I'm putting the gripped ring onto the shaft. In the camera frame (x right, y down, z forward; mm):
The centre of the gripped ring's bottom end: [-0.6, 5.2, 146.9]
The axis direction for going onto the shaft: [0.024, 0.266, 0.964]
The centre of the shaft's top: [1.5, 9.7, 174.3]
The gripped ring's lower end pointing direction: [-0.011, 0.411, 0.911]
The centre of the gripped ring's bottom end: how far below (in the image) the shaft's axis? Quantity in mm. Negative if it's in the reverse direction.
+2.9
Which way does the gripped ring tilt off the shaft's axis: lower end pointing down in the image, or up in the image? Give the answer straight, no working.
down
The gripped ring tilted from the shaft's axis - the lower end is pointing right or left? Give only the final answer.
left
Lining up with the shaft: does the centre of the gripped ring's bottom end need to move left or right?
right
